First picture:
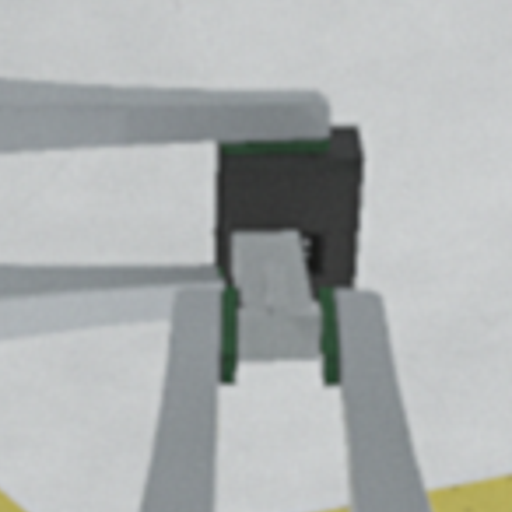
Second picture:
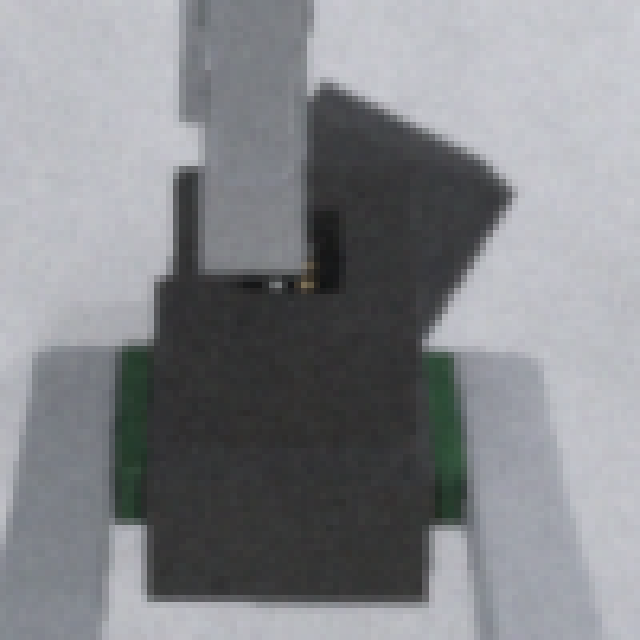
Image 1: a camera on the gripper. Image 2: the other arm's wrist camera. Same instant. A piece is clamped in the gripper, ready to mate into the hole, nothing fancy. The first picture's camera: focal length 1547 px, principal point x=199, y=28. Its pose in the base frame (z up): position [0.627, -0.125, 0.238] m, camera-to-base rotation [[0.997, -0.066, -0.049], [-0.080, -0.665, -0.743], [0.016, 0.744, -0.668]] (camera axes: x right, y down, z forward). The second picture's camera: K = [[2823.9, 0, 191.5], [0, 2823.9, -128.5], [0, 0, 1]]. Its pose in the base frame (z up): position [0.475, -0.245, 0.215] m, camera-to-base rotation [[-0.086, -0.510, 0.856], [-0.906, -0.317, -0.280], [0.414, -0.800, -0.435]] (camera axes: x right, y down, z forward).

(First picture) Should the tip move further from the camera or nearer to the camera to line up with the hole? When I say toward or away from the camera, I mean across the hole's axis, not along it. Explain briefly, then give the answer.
The first picture: tip at x=265, y=251, hole at x=292, y=253
The second picture: tip at x=250, y=236, hole at x=292, y=248
Let g be the gap along the axis, d the offset away from the first picture's camera, and s the offset to the right in the first picture
s ≈ -3.8 mm
In the first picture it looks -0.7 mm out along the axis: 0.54 g + 0.84 d + 0.01 s = -0.7
In the second picture it looks 0.7 mm out along the axis: 0.8 g + 0.09 d + 0.6 s = 0.7
Solving: g = 4.1 mm, d = -3.4 mm
Answer: Further
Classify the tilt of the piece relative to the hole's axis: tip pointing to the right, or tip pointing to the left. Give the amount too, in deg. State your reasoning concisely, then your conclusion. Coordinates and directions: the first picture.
Tip at x=265, y=251
20 mm back along its center line: x=278, y=334
If it were straight, that would be at x=271, y=334
The difference has a component of 7.5 px to the right
At about 7.75 px/mm, that's 7.5 / 7.75 = 1.0 mm
Its rear end leans asin(1.0 / 20) = 3° that way, so its tip points to the left
Answer: 3° left
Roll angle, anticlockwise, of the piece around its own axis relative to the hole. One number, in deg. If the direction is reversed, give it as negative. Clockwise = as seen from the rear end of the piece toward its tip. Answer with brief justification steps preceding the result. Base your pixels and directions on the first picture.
Across its tip, its midline runs from x=233, y=252 to x=297, y=250
Matched to the hole, that would run from x=233, y=251 to x=297, y=251
So it's rolled about 2° anticlockwise
Answer: +2
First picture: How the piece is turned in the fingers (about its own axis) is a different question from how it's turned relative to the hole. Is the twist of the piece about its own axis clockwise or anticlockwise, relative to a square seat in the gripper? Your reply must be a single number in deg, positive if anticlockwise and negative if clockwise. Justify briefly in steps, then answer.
Across its tip, its midline runs from x=233, y=252 to x=297, y=250
Square in the fingers, that would run from x=233, y=252 to x=297, y=250
So it's rolled about 0°
Answer: 0
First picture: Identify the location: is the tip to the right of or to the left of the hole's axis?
Left
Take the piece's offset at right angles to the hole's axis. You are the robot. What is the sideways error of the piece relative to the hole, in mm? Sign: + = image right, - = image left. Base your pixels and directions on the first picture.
-3.8 mm
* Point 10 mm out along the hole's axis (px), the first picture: x=296, y=292
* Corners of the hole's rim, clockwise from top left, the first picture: x=260, y=232, x=327, y=233, x=324, y=275, x=258, y=274
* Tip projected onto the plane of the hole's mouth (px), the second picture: x=249, y=286
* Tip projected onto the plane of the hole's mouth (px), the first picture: x=264, y=236
